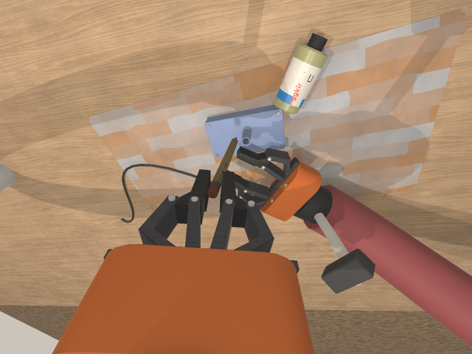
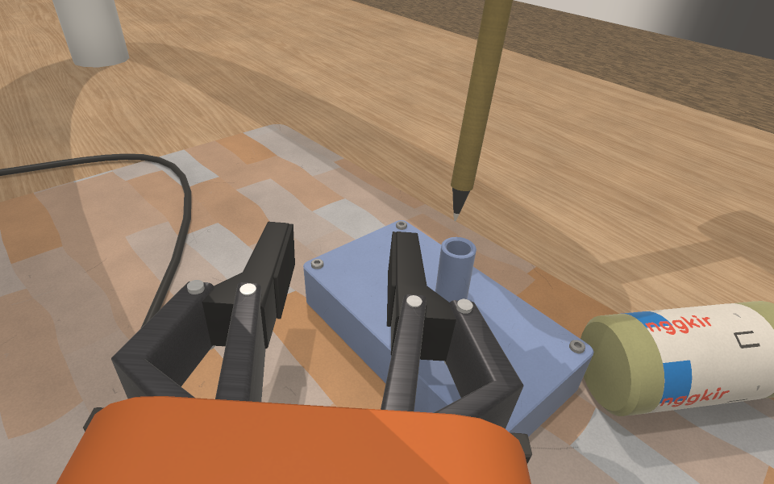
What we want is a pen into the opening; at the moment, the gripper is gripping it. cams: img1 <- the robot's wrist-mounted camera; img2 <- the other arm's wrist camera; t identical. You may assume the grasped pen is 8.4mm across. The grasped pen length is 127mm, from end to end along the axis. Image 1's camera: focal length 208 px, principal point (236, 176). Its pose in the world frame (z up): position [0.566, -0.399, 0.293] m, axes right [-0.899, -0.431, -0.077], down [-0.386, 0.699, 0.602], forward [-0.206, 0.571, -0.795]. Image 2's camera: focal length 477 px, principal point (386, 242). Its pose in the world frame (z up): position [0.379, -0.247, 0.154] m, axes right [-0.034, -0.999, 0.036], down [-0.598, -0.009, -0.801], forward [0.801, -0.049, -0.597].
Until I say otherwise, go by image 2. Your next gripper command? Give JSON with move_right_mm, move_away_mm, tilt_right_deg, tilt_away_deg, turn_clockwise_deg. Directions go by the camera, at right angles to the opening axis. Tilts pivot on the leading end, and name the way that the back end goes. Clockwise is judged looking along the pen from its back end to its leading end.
{"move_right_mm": 2.9, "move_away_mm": -13.8, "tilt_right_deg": -3, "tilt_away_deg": -7, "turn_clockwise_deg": 0}
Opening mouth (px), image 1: (245, 141)
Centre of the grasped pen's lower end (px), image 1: (236, 137)
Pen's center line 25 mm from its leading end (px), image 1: (233, 144)
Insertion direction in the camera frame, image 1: [0.08, -0.60, 0.79]
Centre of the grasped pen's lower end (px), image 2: (455, 220)
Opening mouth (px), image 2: (458, 246)
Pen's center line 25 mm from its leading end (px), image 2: (467, 159)
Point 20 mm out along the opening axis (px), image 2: (466, 200)
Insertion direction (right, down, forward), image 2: [-0.04, 0.80, 0.60]
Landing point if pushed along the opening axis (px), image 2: (454, 224)
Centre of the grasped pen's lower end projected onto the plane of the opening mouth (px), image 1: (236, 136)

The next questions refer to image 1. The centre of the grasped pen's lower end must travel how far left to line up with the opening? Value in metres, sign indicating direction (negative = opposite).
-0.013

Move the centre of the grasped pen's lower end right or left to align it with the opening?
Right
